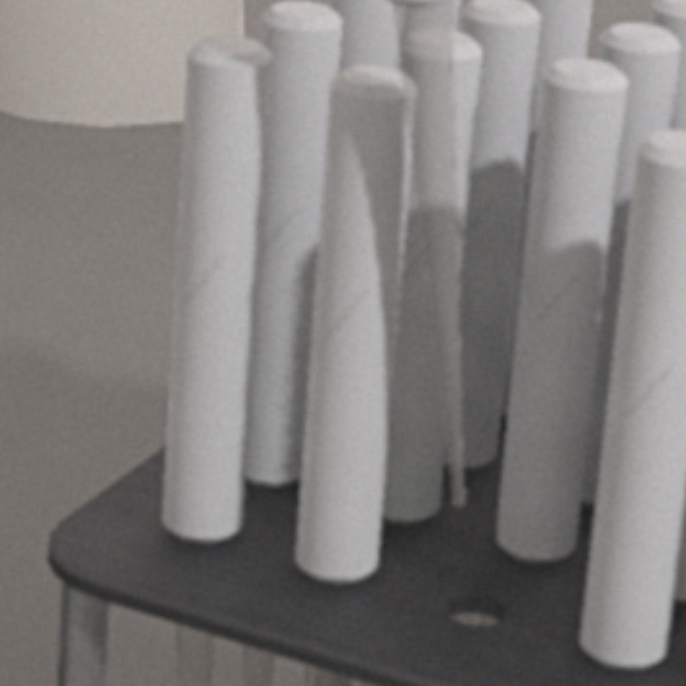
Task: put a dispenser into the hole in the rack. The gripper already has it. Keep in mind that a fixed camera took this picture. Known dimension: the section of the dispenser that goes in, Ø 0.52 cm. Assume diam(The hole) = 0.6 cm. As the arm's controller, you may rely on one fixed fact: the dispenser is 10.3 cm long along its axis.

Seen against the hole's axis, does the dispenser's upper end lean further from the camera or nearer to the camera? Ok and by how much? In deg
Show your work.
If it were straight, the dispenser would be seen about 64° from end-on
It's seen about 61° from end-on
Its upper end leans 64 - 61 = 3° nearer to the camera, so its tip points further from the camera
Answer: Nearer, 3°
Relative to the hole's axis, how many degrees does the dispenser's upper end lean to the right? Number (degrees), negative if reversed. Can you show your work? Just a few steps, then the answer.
Tip at (459,503)
30 mm back along its center line: (438,217)
If it were straight, that would be at (486,211)
The difference has a component of 47.6 px to the left
At about 10.89 px/mm, that's 47.6 / 10.89 = 4.4 mm
Its upper end leans asin(4.4 / 30) = 8° that way, so its tip points to the right
Answer: -8
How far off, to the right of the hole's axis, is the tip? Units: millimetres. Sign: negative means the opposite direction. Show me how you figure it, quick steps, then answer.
Tip at (459,503), hole at (475,610)
Gap along the axis ≈ 11.0 mm
Pushed straight in, it lands at (449,604)
Its miss has a component of 26.8 px to the left
Scale that way ≈ 10.29 px/mm
Offset = 26.8 / 10.29 = 2.6 mm
Answer: -2.6
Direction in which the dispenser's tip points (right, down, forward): [0.08, 0.92, 0.39]
